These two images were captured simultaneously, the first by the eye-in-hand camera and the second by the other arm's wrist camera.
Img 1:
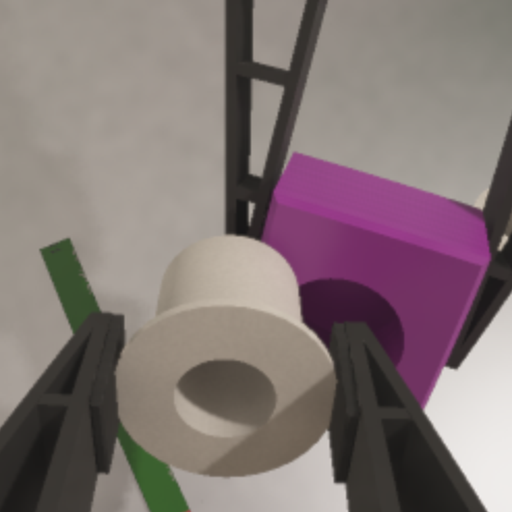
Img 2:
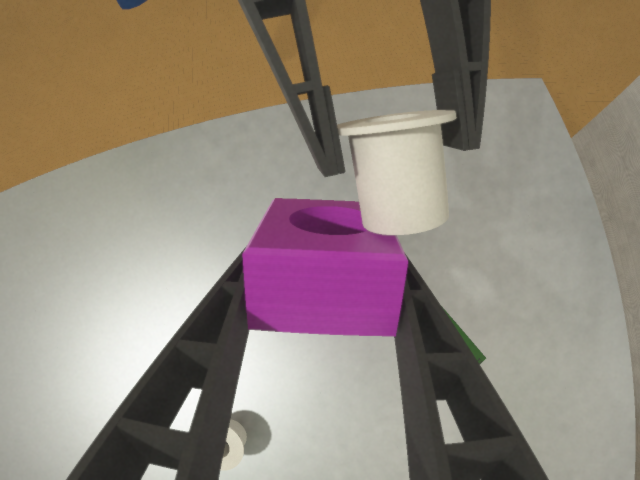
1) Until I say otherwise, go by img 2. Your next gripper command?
Swing the held bushing's tail end 13° right, pivoting on its leading end. Shift the held bushing 2.46 cm left and 0.16 cm to the far side. Then push it straight in.
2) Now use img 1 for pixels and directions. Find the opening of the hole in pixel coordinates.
[335, 339]
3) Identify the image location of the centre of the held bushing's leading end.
[229, 296]
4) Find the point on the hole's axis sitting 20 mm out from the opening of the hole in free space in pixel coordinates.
[323, 394]
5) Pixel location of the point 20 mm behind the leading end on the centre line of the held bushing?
[226, 354]
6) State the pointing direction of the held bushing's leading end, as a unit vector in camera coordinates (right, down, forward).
[0.05, -0.54, 0.84]
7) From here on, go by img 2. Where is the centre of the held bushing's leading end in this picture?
[405, 217]
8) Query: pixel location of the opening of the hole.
[332, 219]
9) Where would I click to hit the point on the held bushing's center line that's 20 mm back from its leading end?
[398, 158]
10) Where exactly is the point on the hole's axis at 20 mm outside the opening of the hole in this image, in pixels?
[335, 161]
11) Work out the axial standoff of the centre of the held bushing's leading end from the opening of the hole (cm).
0.33 cm
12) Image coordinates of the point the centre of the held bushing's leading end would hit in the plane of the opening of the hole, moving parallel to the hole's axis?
[404, 227]
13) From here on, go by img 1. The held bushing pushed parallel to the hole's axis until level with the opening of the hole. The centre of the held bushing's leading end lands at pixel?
[232, 289]
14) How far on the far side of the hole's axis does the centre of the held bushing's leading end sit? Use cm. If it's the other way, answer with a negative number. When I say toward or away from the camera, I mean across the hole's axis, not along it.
-0.36
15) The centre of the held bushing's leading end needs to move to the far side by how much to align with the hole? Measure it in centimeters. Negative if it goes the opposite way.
0.36
